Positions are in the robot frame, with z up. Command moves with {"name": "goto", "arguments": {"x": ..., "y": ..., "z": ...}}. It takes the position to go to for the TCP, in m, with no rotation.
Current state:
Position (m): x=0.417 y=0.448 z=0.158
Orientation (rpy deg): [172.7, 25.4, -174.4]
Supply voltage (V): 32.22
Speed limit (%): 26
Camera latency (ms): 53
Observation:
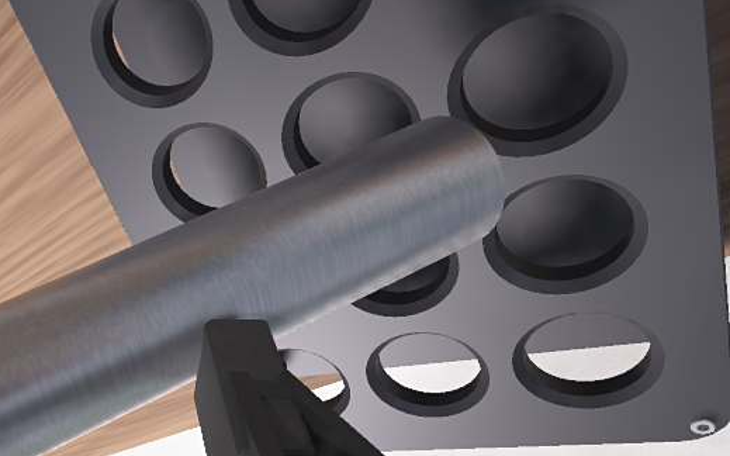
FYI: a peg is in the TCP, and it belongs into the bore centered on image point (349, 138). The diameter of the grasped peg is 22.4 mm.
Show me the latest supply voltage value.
32.22 V
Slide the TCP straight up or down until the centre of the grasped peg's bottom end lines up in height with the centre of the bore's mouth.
{"name": "goto", "arguments": {"x": 0.417, "y": 0.448, "z": 0.137}}
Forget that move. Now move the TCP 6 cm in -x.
{"name": "goto", "arguments": {"x": 0.357, "y": 0.448, "z": 0.158}}
